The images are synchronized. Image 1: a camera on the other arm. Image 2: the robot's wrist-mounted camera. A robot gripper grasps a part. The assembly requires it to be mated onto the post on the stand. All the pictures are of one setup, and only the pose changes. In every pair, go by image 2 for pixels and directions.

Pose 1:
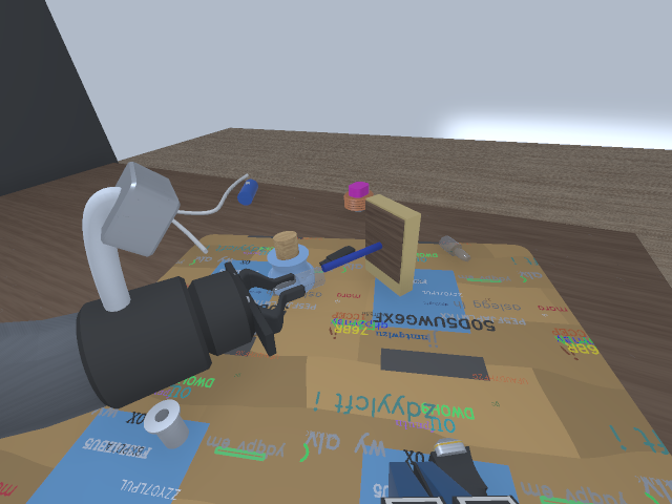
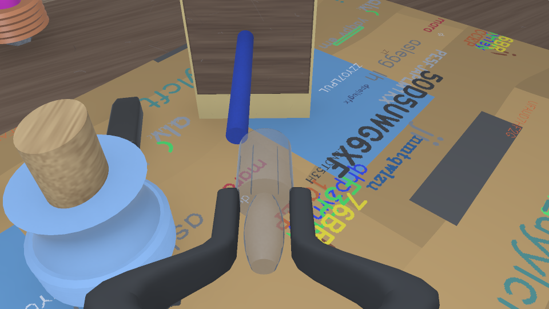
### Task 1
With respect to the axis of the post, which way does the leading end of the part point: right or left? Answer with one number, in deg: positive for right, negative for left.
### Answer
0.1

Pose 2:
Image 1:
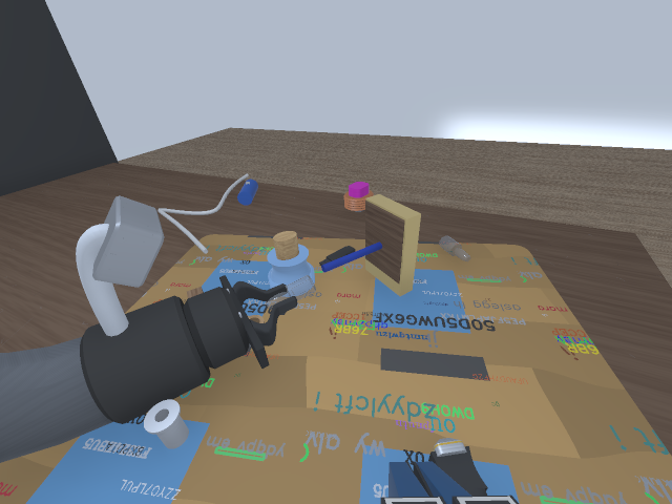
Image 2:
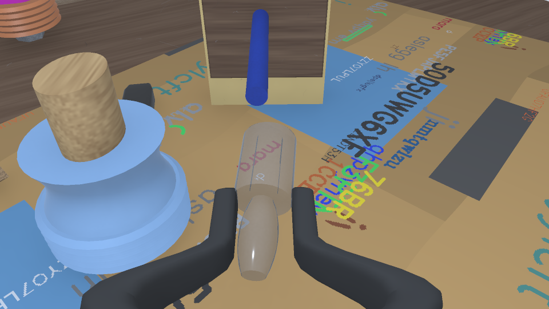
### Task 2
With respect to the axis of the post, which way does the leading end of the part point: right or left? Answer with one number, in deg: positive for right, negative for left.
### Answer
4.7

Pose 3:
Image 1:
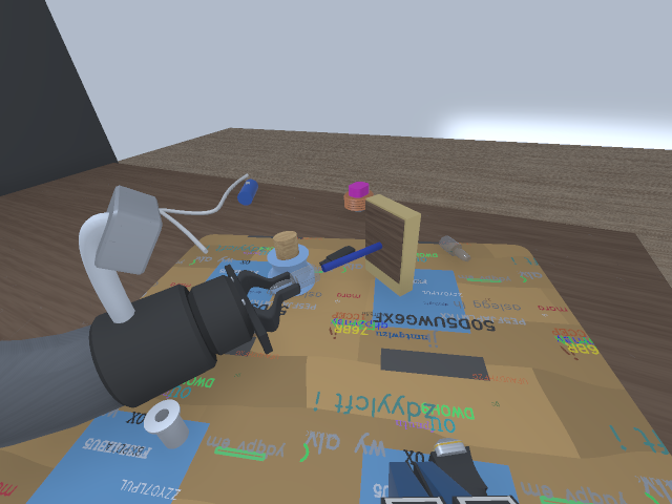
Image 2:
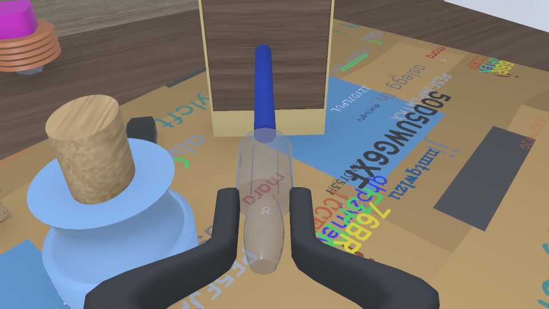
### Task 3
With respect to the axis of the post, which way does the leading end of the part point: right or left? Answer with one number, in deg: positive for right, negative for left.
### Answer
1.4

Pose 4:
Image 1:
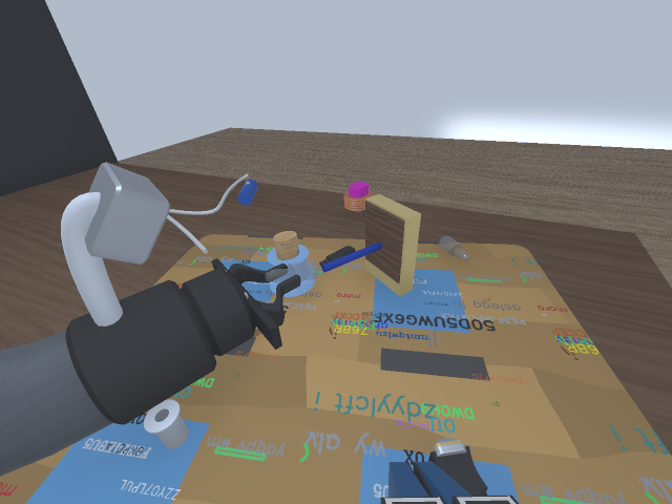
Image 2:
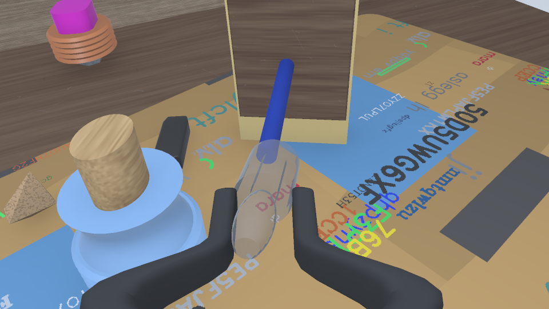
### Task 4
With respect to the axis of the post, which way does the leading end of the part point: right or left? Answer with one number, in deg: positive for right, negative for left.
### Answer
3.3
